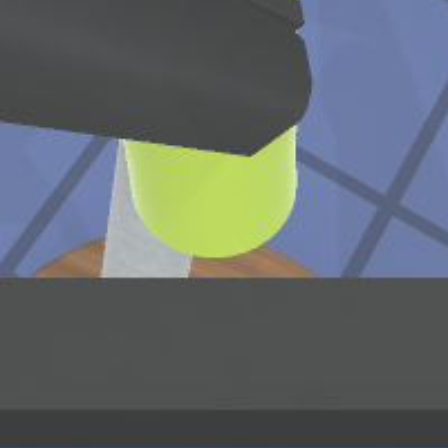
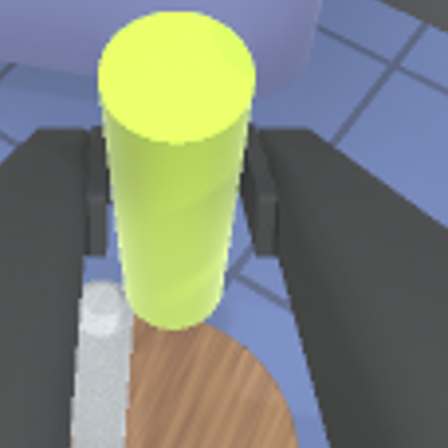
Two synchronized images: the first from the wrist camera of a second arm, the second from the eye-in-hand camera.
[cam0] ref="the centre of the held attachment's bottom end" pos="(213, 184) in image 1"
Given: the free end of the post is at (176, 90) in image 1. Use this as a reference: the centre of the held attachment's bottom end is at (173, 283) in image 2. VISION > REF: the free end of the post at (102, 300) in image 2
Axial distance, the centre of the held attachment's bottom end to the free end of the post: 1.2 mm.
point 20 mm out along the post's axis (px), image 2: (104, 218)
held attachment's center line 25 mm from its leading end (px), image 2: (174, 204)
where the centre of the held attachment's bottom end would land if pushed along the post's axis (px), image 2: (172, 288)
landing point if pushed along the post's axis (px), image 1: (212, 191)
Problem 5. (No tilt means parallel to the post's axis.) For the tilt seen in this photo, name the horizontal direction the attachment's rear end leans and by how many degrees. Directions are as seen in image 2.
Left, 3°
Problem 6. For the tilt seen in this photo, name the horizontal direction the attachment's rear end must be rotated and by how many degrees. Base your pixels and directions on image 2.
Right, 3°
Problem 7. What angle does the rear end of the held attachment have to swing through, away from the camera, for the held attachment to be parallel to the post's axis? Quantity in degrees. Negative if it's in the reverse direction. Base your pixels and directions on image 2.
9
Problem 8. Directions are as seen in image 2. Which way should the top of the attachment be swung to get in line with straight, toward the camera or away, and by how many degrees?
Away from the camera, 9°
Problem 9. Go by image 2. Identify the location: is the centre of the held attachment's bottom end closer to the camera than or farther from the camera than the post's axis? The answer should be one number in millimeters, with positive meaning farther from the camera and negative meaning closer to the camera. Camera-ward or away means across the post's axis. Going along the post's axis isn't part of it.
2.9
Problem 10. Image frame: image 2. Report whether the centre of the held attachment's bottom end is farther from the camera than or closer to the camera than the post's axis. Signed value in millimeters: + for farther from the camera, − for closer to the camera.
2.9
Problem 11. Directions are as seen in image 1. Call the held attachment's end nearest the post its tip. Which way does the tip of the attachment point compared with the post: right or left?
Right
